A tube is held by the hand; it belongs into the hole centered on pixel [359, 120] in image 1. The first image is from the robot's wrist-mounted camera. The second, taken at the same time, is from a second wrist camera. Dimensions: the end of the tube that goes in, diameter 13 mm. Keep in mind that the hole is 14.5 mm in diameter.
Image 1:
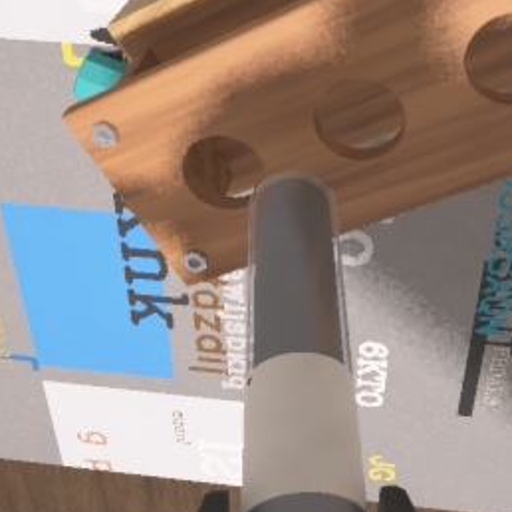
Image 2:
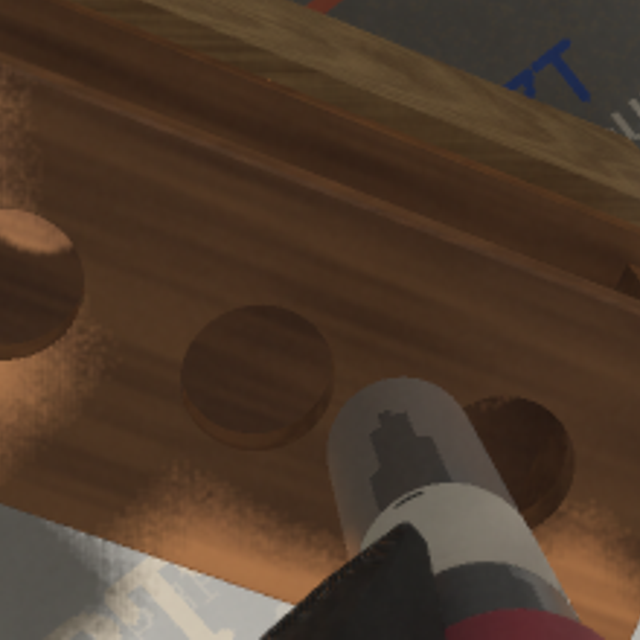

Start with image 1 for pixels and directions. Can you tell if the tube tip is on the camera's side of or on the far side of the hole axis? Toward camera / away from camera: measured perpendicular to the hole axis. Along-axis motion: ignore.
far side
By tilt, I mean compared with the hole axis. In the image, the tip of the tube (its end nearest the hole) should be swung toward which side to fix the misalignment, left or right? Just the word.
right
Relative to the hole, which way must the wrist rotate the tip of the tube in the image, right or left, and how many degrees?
Right, 10 degrees
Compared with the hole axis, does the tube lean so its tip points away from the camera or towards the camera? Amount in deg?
towards, 4 deg
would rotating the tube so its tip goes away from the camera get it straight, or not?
yes
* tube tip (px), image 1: (292, 200)
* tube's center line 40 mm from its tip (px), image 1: (301, 429)
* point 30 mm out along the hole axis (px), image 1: (341, 236)
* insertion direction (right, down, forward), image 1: [0.12, -0.57, 0.82]
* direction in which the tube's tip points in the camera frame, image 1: [-0.05, -0.65, 0.76]
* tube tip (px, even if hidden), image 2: (400, 448)
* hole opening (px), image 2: (258, 378)
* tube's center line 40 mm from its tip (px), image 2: (459, 604)
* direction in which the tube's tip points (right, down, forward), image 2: [-0.08, 0.01, 1.00]
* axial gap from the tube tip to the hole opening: 11.6 mm
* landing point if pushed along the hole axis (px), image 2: (384, 393)
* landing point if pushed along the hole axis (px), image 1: (302, 160)
